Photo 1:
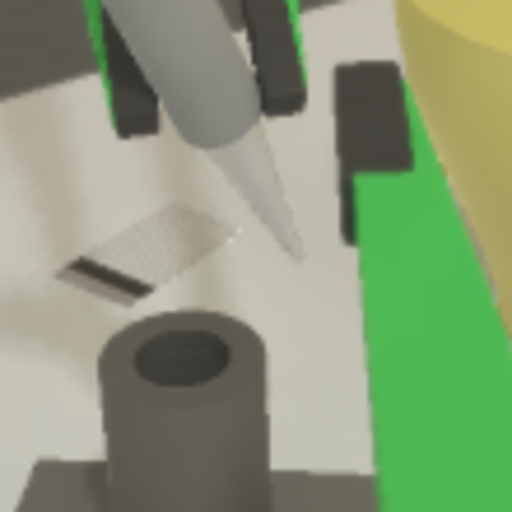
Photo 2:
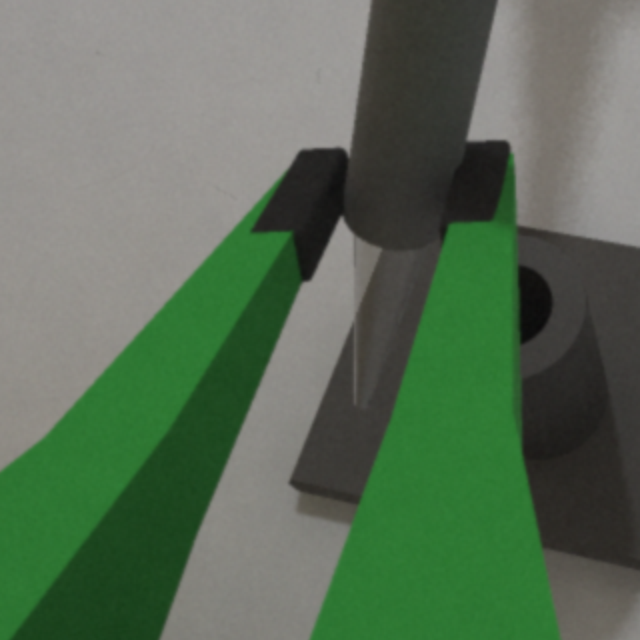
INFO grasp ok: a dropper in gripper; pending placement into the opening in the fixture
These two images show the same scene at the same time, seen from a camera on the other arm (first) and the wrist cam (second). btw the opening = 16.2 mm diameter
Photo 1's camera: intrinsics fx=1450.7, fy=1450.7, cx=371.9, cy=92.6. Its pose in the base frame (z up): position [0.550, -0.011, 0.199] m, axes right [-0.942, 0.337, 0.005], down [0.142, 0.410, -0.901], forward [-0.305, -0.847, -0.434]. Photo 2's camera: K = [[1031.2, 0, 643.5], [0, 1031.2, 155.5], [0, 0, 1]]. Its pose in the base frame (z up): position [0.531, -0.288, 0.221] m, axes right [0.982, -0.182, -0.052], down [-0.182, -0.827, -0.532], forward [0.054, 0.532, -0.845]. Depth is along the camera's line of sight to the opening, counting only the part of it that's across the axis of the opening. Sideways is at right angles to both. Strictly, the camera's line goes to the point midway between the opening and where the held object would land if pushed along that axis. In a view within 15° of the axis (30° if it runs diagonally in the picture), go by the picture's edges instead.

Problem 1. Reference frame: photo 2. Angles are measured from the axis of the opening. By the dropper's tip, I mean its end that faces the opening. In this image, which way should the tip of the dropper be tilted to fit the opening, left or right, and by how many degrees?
Right, 27 degrees
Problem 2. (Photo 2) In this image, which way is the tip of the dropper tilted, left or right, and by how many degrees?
Left, 27 degrees
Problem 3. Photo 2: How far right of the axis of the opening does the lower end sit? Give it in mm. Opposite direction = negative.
-28.8
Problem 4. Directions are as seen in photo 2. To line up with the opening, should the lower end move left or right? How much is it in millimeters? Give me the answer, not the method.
Right, 28.8 mm
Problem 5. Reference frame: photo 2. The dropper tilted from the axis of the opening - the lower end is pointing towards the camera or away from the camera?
Towards
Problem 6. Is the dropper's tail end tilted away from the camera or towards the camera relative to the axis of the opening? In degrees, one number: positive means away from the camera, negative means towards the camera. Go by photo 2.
7
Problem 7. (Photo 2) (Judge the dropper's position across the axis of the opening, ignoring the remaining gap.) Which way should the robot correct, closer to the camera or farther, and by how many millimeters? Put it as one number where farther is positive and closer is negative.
+3.8 mm
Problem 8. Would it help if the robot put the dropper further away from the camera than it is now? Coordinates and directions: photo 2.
Yes
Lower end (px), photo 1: [299, 258]
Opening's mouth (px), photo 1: [182, 357]
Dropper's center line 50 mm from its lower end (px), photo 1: [203, 80]
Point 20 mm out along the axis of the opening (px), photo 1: [176, 255]
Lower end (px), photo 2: [361, 403]
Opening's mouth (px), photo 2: [507, 305]
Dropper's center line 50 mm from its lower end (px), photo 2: [403, 171]
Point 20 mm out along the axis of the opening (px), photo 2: [486, 254]
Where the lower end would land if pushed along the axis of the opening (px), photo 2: [370, 414]
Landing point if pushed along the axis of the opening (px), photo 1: [299, 283]
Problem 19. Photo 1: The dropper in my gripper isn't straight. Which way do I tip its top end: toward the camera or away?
Away from the camera.
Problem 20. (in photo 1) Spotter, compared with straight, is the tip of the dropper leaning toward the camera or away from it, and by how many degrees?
Away from the camera, 22°
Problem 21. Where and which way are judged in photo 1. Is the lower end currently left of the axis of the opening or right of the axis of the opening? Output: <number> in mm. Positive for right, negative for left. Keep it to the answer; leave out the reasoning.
20.7
